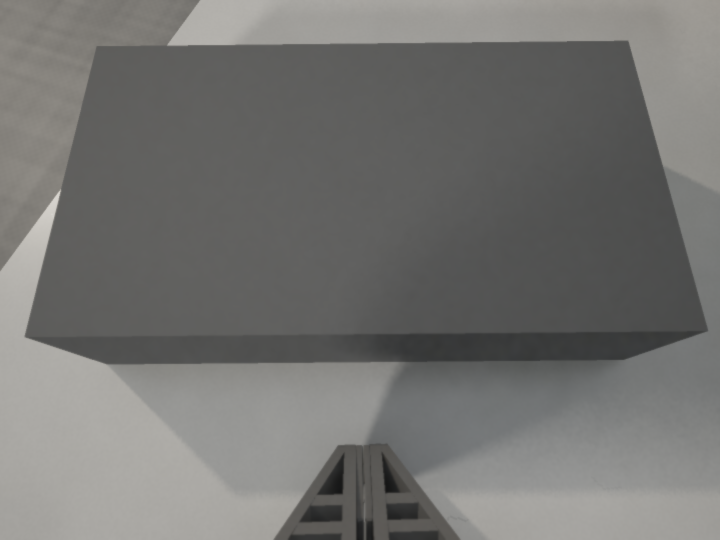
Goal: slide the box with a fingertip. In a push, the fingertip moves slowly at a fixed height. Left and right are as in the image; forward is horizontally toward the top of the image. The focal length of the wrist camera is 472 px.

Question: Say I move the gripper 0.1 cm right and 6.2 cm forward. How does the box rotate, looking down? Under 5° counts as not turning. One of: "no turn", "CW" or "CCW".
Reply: no turn
